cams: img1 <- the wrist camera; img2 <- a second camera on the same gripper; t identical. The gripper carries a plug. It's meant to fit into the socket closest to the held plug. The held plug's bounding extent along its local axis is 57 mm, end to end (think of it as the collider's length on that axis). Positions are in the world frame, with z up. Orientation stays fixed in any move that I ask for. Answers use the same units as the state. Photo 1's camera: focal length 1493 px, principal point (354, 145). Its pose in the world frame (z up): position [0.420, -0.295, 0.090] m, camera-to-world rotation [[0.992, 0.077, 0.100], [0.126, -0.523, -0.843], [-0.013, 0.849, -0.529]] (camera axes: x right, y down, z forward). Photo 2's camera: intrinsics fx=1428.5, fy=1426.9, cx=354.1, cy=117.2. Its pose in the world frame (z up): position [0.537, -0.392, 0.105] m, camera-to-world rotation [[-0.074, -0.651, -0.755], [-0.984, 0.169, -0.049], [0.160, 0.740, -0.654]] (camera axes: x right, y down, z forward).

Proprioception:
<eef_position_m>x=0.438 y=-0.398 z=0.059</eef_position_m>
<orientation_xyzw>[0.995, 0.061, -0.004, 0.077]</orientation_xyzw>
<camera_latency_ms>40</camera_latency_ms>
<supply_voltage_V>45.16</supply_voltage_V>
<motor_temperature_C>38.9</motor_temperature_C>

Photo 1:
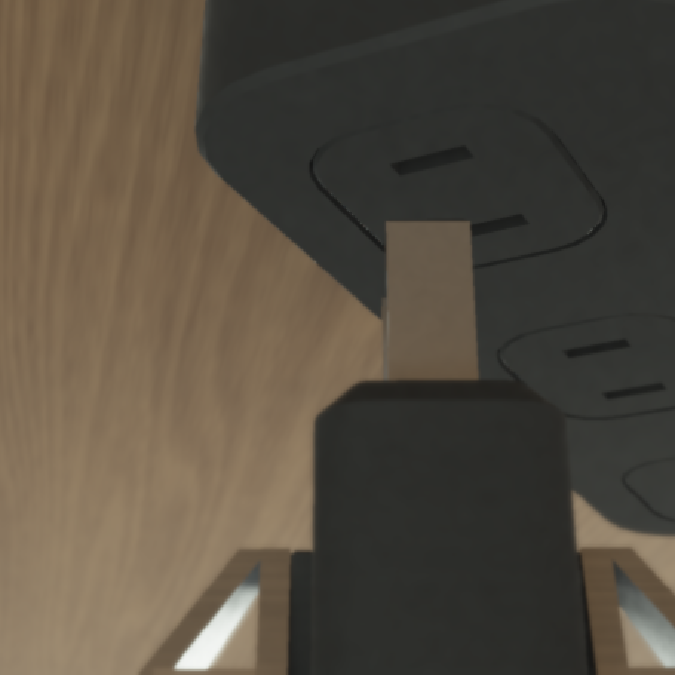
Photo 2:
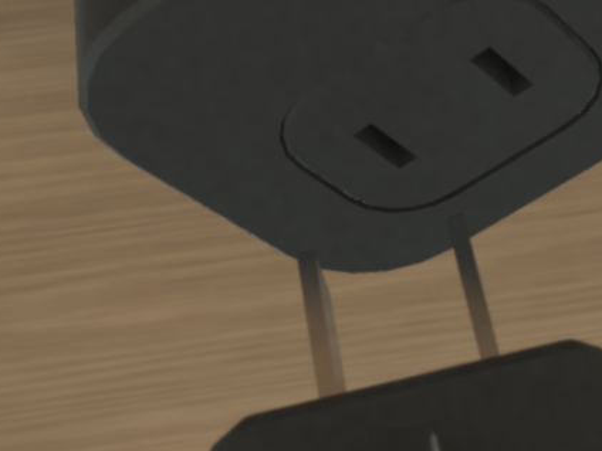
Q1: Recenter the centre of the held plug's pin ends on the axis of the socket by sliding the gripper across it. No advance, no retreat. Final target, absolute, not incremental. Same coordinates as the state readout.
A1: x=0.443 y=-0.405 z=0.059
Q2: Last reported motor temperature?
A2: 38.9 C
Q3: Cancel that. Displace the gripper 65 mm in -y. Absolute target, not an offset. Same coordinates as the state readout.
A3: x=0.438 y=-0.463 z=0.059
